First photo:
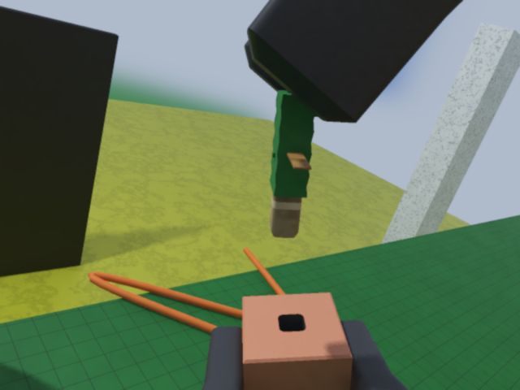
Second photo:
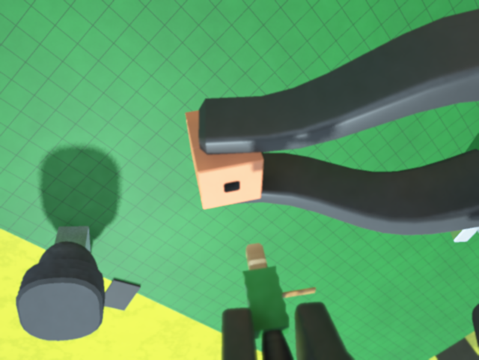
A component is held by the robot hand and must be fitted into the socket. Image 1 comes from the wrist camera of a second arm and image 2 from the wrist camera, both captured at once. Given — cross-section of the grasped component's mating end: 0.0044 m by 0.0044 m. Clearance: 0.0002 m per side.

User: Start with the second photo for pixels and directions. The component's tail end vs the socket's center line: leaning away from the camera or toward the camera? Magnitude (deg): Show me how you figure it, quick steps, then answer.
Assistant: If it were straight, the component would be seen about 64° from end-on
It's seen about 58° from end-on
Its tail end leans 64 - 58 = 6° toward the camera, so its leading end points away from the camera
=> Toward, 6°
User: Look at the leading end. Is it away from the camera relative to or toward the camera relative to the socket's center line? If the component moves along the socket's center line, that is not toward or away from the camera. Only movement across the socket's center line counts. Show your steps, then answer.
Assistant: The second photo: leading end at (253, 247), socket at (232, 186)
The first photo: leading end at (283, 233), socket at (291, 322)
Let g be the gap along the axis, d the offset away from the second photo's camera, and s the offset to the right in the second photo
s ≈ 1.3 mm
In the second photo it looks 16.6 mm out along the axis: 0.81 g + 0.58 d = 16.6
In the first photo it looks -1.4 mm across the axis (right is positive): -0.97 d + 0.25 s = -1.4
Solving: g = 19.2 mm, d = 1.8 mm
=> Away
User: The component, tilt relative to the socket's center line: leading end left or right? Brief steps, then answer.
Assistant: Leading end at (253, 247)
20 mm back along its center line: (269, 322)
If it were straight, that would be at (275, 324)
The difference has a component of 4.9 px left
At about 4.43 px/mm, that's 4.9 / 4.43 = 1.1 mm
Its tail end leans asin(1.1 / 20) = 3° that way, so its leading end points right
=> Right
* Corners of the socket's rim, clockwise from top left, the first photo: (277, 314), (303, 313), (306, 330), (279, 332)
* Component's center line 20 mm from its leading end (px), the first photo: (294, 108)
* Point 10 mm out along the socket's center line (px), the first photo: (291, 275)
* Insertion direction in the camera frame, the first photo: [0.03, 0.93, 0.38]
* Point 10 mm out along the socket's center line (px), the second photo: (240, 216)
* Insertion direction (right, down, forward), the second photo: [-0.23, -0.78, 0.59]
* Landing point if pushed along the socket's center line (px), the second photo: (237, 189)
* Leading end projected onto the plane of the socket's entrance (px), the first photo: (283, 328)
